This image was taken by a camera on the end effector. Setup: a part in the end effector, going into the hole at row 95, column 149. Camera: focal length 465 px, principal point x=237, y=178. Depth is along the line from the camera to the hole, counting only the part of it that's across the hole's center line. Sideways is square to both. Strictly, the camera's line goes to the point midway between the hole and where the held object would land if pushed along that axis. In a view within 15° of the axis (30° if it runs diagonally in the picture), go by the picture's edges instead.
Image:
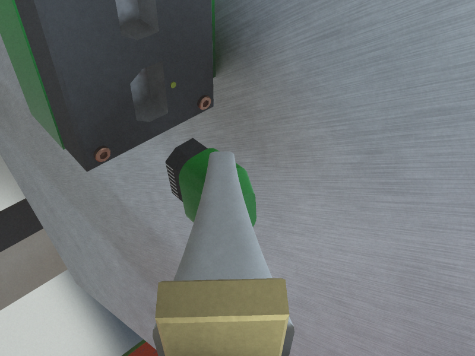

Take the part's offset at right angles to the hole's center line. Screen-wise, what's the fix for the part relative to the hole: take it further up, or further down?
Take it further up on the screen.
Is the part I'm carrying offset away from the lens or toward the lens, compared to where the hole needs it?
It's offset away from the lens.
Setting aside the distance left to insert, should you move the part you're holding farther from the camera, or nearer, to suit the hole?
Nearer
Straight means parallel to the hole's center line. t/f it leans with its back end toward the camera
true
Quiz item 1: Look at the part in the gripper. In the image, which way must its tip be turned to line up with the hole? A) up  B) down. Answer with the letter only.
A
